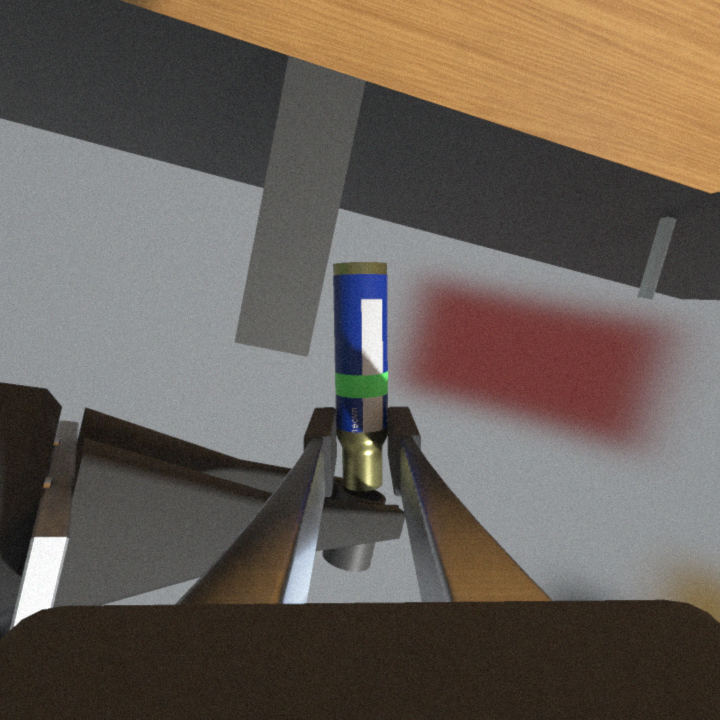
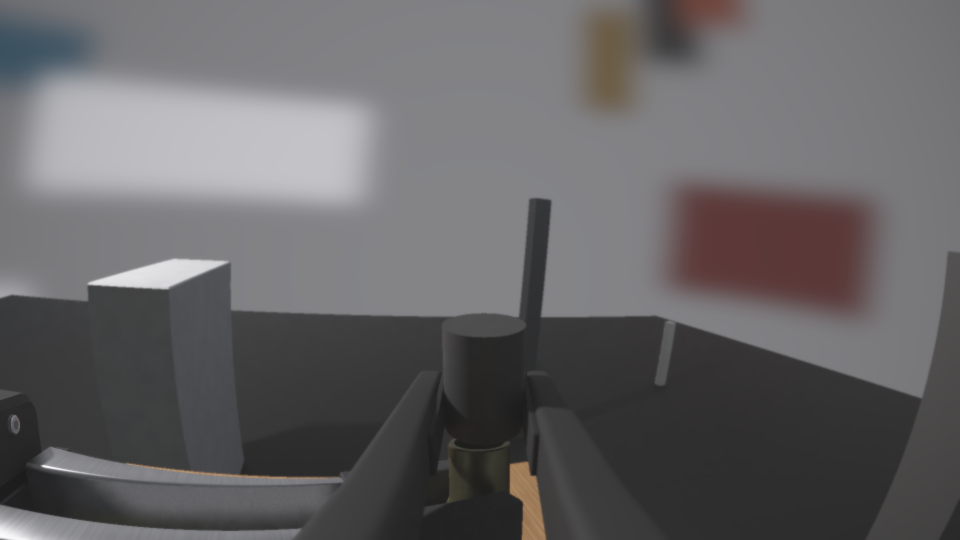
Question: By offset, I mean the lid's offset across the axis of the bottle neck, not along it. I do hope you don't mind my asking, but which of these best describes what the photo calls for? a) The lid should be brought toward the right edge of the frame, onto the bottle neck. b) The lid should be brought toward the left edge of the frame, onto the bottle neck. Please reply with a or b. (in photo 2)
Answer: b
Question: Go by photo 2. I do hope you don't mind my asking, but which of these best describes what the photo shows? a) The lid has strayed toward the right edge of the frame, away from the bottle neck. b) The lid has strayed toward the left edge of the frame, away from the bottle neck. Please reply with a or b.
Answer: a
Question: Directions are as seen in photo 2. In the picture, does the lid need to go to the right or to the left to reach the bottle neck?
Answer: It needs to go to the left.
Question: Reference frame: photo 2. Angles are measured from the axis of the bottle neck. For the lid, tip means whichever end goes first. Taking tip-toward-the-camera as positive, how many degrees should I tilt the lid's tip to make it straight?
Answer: 16 degrees
